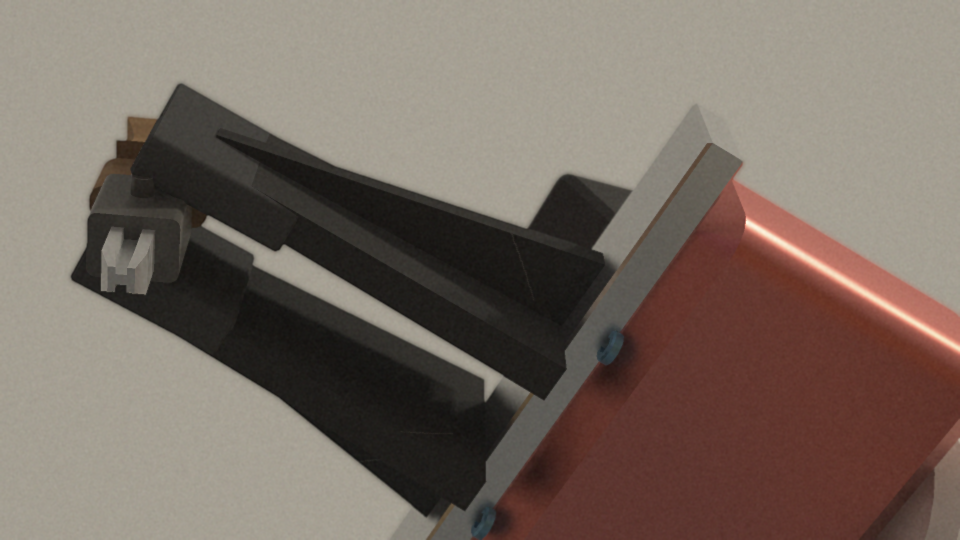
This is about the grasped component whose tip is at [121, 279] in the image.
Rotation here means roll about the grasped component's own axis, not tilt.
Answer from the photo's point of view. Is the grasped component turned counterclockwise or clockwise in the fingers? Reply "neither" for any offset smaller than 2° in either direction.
counterclockwise
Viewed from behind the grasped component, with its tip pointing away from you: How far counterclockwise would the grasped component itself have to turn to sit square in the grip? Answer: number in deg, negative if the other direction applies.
25.4
